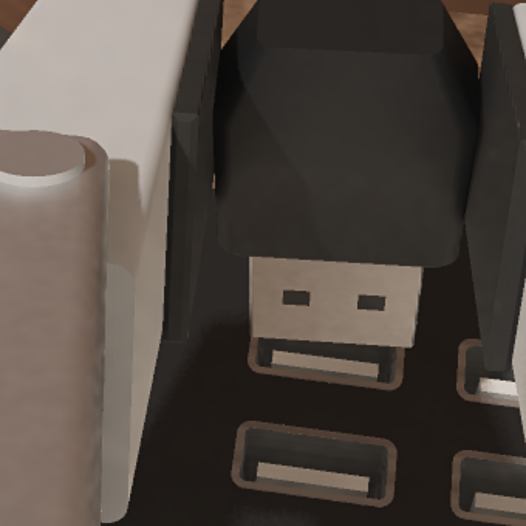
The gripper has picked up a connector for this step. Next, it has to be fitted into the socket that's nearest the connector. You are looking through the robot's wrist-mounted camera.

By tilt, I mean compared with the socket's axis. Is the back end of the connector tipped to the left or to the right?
left

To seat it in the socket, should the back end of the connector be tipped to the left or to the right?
right

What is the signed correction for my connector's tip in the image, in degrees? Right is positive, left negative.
-2.5°

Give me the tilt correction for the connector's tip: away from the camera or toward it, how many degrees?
Away from the camera, 1.9°

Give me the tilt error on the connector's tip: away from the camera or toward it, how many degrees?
Toward the camera, 1.9°

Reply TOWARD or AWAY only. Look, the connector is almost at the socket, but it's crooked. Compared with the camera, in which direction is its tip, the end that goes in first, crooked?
TOWARD

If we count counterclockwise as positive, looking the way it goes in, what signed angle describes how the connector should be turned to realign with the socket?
-2.7°

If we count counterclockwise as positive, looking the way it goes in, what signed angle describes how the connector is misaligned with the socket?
2.7°

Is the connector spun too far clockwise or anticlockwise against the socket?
anticlockwise
